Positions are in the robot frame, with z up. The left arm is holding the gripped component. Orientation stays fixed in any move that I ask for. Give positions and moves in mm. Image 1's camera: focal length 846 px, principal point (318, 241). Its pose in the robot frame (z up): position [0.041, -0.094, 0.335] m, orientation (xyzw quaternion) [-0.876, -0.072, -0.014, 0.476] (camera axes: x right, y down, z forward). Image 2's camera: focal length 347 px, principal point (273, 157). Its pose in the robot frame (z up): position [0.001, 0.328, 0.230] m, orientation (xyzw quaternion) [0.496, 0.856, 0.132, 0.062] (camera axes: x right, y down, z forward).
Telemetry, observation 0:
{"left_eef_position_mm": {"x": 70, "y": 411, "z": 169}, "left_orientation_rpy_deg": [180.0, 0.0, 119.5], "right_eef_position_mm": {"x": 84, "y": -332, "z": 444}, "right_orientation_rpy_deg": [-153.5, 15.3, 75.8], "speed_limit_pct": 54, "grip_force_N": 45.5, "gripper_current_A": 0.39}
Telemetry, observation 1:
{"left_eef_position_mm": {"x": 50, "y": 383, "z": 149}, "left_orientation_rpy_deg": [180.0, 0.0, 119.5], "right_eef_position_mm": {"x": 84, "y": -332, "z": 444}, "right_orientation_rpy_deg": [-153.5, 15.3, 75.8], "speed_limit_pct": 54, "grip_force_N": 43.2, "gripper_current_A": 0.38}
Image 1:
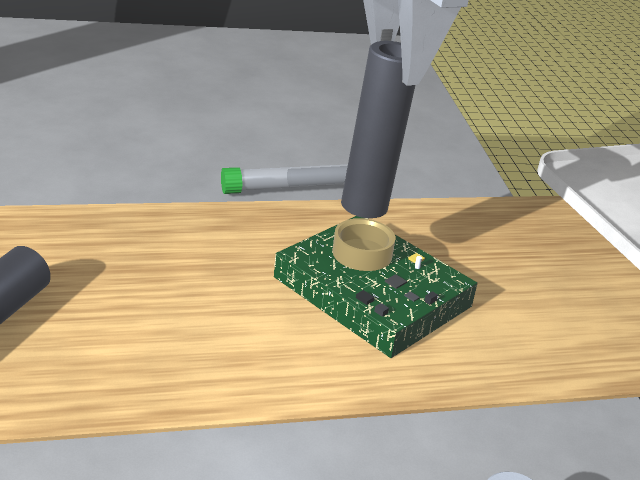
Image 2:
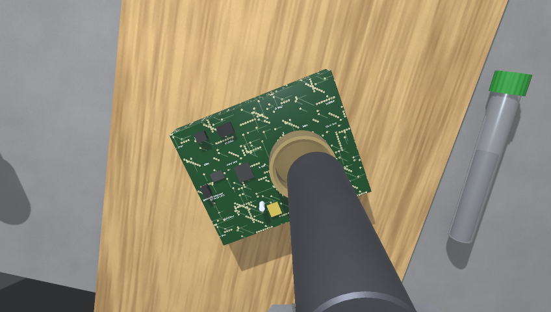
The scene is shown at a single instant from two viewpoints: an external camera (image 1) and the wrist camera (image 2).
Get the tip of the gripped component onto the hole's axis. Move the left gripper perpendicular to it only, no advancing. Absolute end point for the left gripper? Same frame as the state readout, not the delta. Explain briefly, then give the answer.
Now at {"x": 50, "y": 383, "z": 149}
Move by {"x": 3, "y": -3, "z": 0}
x: 50 + 3 = 53
y: 383 - 3 = 380
z: 149 + 0 = 149
Final answer: {"x": 53, "y": 380, "z": 149}
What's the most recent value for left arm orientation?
[180.0, 0.0, 119.5]
